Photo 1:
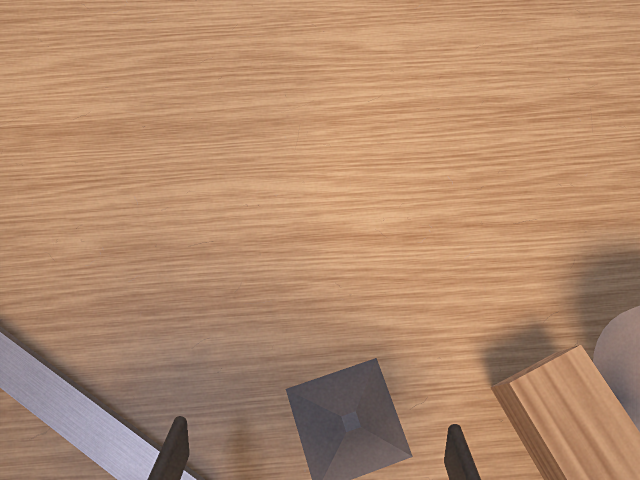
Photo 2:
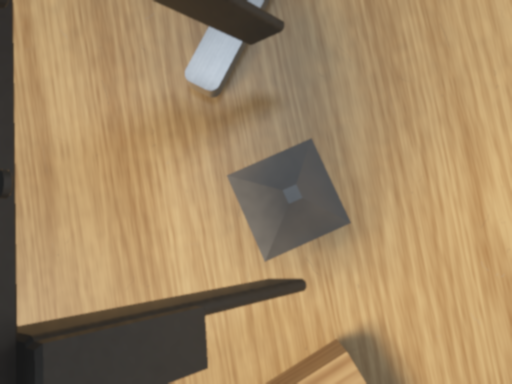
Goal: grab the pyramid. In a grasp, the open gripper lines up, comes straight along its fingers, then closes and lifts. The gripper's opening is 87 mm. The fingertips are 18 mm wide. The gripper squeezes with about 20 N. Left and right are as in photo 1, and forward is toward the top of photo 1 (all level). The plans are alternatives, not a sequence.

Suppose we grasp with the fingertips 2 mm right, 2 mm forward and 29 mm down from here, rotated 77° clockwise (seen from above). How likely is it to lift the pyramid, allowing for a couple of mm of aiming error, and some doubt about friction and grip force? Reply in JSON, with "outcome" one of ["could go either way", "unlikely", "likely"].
{"outcome": "unlikely"}

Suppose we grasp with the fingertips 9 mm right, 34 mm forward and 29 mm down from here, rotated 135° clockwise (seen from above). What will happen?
The fingers miss it, and close on air.
